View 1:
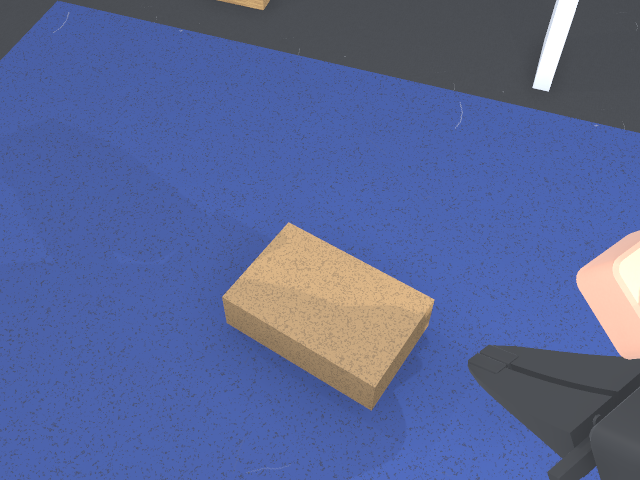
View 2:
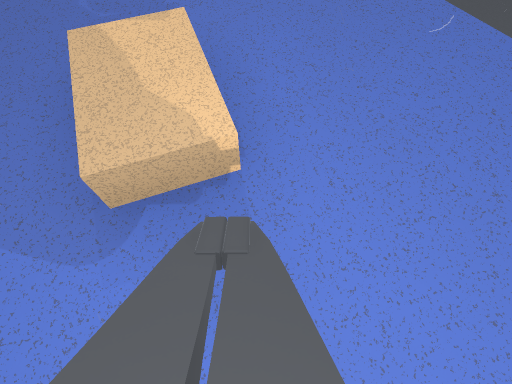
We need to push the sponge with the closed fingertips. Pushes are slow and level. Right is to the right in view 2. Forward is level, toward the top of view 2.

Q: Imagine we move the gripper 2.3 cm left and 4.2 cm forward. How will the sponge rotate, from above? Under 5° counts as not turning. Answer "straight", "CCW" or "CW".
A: straight

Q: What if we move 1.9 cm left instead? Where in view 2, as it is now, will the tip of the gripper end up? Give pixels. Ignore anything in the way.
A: (176, 225)

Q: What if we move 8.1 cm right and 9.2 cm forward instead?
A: (395, 56)

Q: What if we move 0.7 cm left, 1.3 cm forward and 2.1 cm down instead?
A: (217, 215)
